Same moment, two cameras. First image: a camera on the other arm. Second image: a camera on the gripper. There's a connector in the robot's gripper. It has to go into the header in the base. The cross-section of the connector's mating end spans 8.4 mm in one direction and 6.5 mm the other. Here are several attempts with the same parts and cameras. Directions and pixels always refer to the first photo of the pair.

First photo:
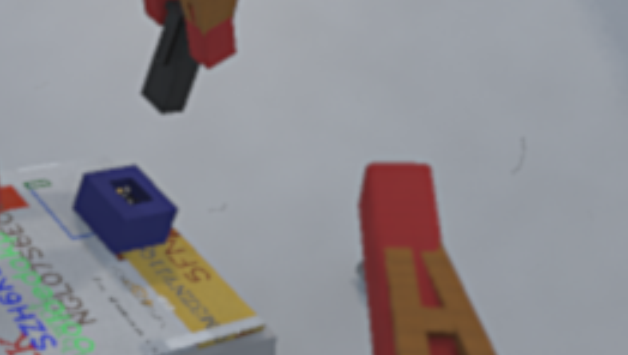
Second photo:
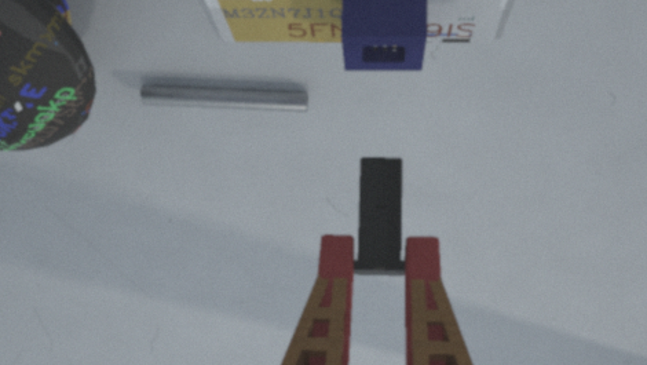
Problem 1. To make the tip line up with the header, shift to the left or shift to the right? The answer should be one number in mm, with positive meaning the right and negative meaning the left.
0.0

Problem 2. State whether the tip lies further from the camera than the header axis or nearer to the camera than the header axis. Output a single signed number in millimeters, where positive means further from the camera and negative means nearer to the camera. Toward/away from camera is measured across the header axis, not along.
0.0

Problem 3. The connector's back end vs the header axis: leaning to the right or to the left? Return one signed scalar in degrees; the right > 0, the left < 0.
0

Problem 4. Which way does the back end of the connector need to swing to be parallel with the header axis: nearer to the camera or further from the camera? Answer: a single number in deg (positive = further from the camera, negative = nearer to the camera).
0

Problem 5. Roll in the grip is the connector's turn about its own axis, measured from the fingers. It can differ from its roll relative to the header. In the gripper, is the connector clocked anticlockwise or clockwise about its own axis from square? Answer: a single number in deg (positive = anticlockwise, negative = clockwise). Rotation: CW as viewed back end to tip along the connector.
0
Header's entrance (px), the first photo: [130, 190]

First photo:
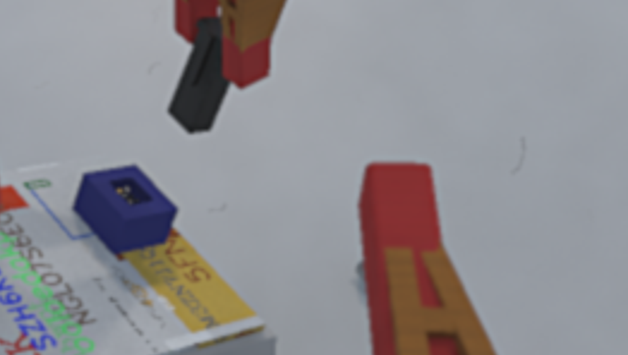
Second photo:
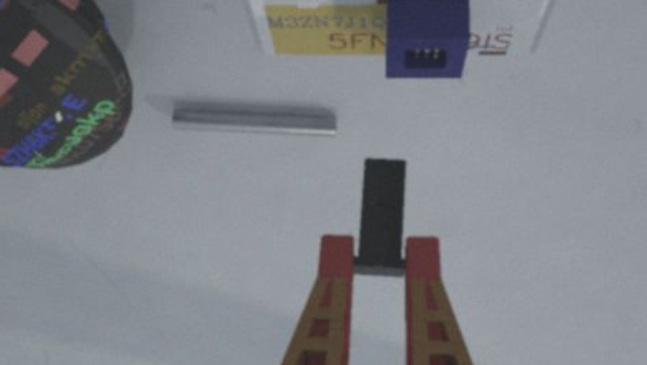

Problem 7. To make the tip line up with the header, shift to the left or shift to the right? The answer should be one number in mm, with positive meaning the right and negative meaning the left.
-6.6

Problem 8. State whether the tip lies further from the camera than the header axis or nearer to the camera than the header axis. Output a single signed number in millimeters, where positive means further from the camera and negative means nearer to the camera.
-4.9

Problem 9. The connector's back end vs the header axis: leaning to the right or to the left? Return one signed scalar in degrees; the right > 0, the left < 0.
2

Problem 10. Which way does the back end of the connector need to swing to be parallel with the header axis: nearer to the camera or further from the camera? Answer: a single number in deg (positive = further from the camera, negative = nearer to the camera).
1

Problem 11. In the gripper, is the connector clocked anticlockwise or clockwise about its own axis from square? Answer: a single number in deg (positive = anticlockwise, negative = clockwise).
0
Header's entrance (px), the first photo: [130, 190]

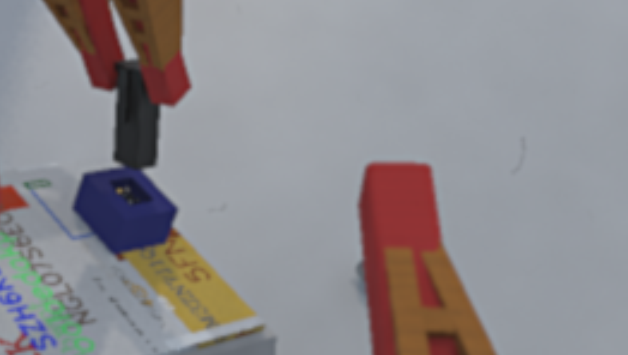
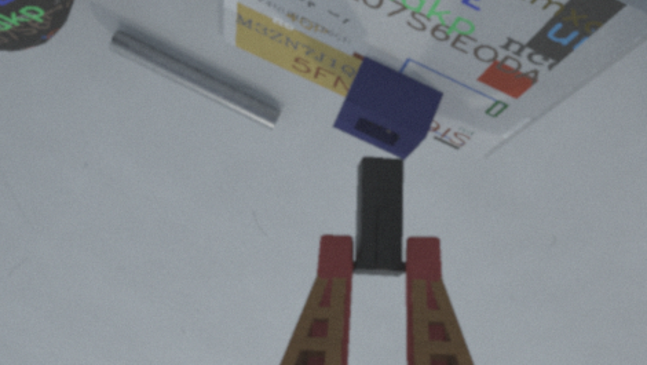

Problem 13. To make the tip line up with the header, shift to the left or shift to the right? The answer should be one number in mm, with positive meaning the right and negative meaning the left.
1.1

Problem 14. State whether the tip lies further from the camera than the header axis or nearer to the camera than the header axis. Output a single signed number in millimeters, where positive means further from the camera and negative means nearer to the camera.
3.3

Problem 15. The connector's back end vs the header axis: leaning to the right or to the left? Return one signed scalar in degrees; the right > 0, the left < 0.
-15

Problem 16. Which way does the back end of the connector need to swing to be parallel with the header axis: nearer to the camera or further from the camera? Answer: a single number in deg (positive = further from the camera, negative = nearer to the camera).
-14

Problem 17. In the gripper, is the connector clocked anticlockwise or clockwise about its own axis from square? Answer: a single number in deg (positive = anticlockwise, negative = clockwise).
-12
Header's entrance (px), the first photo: [130, 190]
